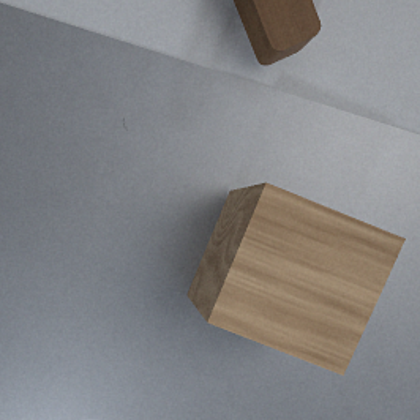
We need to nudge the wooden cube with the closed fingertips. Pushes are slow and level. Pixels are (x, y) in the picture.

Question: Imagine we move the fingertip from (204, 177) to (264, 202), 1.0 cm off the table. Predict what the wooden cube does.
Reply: It slides, and turns clockwise by about 25° (seen from above).

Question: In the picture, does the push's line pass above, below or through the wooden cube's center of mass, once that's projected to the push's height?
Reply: Above it

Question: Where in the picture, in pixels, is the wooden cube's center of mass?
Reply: (279, 271)

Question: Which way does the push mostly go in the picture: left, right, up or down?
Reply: right
